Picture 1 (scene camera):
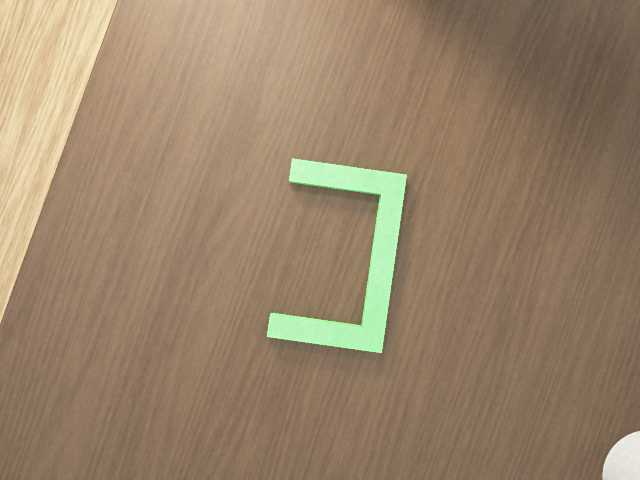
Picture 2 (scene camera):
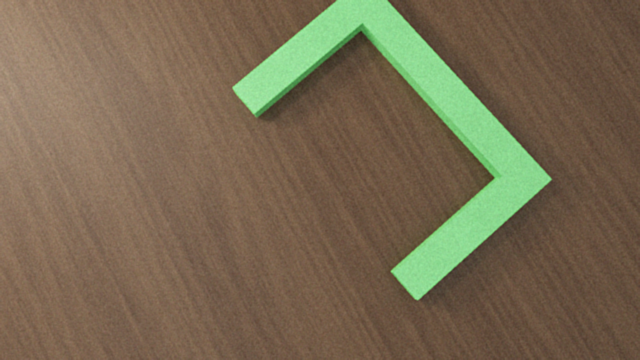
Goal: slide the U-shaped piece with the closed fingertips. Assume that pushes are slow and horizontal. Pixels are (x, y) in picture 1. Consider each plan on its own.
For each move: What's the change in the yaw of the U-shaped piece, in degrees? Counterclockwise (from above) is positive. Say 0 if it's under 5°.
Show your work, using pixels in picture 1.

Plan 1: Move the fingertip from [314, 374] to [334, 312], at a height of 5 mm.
Center of mass: [353, 257]
Looking along the push, its line passes 1 mm left of the center of mass.
That leaves almost no lever to turn it.
Answer: 0

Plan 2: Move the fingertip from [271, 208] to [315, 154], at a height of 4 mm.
Center of mass: [353, 257]
Looking along the push, its line passes 77 mm left of the center of mass.
Pushing on the left turns it clockwise.
Answer: -19

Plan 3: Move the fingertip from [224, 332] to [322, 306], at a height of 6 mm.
Center of mass: [353, 257]
Looking along the push, its line passes 32 mm right of the center of mass.
Pushing on the right turns it counterclockwise.
Answer: 9

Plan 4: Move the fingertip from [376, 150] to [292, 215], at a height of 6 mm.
Center of mass: [353, 257]
Looking along the push, its line passes 58 mm right of the center of mass.
Pushing on the right turns it counterclockwise.
Answer: 31

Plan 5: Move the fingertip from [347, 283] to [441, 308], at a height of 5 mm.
Center of mass: [353, 257]
Looking along the push, its line passes 21 mm right of the center of mass.
Pushing on the right turns it counterclockwise.
Answer: 29

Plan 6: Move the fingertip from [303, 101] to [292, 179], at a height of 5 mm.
Center of mass: [353, 257]
Looking along the push, its line passes 58 mm right of the center of mass.
Pushing on the right turns it counterclockwise.
Answer: 8
